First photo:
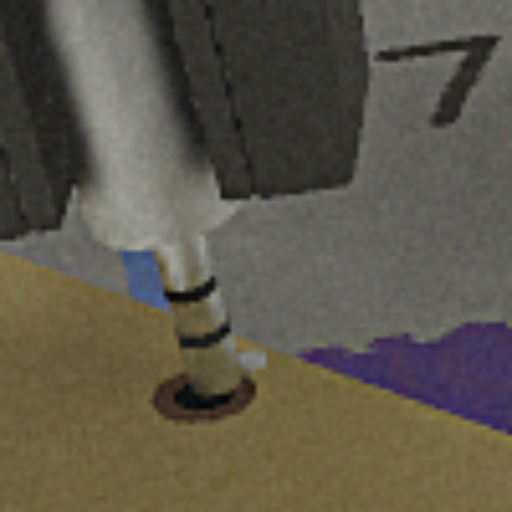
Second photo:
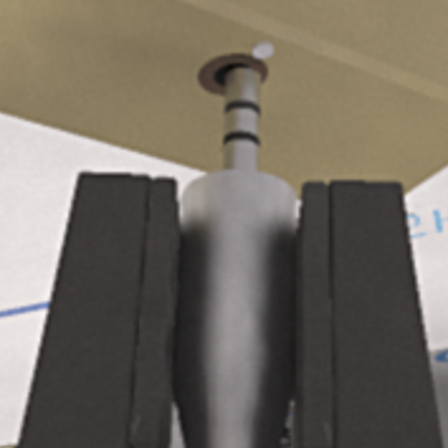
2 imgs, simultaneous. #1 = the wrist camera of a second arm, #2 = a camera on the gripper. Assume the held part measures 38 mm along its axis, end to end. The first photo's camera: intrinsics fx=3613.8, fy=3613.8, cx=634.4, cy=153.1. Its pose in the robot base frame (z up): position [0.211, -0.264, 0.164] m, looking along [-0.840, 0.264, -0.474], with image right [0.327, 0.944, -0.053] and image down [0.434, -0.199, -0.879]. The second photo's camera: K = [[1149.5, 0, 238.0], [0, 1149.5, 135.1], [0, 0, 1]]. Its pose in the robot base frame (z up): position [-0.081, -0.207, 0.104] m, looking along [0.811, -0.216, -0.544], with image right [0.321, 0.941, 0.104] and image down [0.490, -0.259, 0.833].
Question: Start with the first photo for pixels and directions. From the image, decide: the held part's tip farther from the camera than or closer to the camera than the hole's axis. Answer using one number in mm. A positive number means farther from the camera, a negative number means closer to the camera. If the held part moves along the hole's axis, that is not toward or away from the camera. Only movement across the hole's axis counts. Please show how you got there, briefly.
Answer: The first photo: leading end at [219, 387], hole at [204, 395]
The second photo: leading end at [243, 74], hole at [232, 75]
Let g be the gap along the axis, d the offset away from the first photo's camera, and s the offset to the right in the first photo
s ≈ 1.0 mm
In the first photo it looks 0.4 mm out along the axis: 0.85 g + 0.52 d = 0.4
In the second photo it looks 0.1 mm out along the axis: 0.81 g - 0.58 d - 0.06 s = 0.1
Solving: g = 0.3 mm, d = 0.2 mm
So: 0.2

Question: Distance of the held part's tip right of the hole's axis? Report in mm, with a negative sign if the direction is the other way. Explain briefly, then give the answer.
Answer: Leading end at [219, 387], hole at [204, 395]
Gap along the axis ≈ 0.3 mm
Pushed straight in, it lands at [219, 391]
Its miss has a component of 15.7 px right
Scale that way ≈ 15.14 px/mm
Offset = 15.7 / 15.14 = 1.0 mm
So: 1.0

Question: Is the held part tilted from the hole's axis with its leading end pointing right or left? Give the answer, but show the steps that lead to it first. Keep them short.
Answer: Leading end at [219, 387]
20 mm back along its center line: [144, 127]
If it were straight, that would be at [185, 122]
The difference has a component of 41.3 px left
At about 15.77 px/mm, that's 41.3 / 15.77 = 2.6 mm
Its tail end leans asin(2.6 / 20) = 7° that way, so its leading end points right
So: Right
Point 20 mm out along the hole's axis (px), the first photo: [170, 130]
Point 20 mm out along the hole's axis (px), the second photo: [255, 257]
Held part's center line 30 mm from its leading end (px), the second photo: [233, 366]
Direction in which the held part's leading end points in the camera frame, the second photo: [0.03, -0.84, 0.55]
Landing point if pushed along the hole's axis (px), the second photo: [243, 71]
